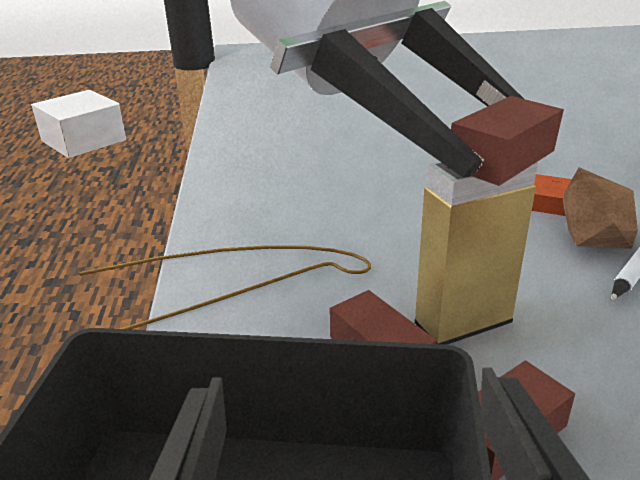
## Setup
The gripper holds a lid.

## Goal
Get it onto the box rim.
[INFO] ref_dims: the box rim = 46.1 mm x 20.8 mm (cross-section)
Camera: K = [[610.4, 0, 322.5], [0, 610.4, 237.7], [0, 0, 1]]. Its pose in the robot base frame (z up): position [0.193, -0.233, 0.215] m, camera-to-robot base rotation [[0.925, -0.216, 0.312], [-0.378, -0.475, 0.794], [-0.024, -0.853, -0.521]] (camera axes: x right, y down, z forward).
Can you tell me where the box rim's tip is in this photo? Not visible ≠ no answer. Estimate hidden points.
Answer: (482, 163)

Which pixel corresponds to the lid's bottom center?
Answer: (501, 159)

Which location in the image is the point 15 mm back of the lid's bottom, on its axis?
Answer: (507, 127)

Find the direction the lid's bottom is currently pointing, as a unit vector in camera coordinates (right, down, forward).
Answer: [-0.02, 0.86, 0.52]

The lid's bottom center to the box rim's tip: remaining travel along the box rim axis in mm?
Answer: 5.1 mm

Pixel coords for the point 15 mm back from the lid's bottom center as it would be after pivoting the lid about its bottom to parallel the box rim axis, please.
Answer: (506, 127)

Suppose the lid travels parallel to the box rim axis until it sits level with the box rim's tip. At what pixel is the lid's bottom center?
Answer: (500, 169)

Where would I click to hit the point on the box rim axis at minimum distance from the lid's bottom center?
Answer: (484, 152)

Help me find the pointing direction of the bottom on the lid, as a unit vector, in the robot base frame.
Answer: [-0.04, 0.01, -1.00]

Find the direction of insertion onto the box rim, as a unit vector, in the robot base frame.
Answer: [0.00, 0.00, -1.00]

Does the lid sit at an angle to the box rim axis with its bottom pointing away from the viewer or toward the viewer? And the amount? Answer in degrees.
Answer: 1° toward

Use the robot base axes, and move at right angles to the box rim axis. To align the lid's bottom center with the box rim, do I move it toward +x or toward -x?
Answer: -x

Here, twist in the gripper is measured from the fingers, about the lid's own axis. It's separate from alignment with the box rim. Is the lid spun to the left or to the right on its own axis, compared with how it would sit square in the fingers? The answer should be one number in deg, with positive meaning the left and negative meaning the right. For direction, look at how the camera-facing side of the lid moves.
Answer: 0

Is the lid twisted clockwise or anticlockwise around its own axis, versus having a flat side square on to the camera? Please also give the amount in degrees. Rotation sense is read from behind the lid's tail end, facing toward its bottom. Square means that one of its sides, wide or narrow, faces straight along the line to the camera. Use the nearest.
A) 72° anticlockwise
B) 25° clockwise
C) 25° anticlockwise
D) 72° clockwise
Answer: B

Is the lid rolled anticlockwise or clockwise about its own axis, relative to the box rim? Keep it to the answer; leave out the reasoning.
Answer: Anticlockwise

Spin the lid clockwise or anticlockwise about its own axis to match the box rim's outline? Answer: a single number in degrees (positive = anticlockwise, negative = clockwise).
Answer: -23

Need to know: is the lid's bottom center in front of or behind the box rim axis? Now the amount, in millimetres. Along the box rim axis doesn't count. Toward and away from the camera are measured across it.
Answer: 5.5 mm in front

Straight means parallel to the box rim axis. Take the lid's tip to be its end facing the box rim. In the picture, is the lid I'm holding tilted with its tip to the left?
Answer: Yes

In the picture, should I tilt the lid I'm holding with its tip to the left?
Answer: No
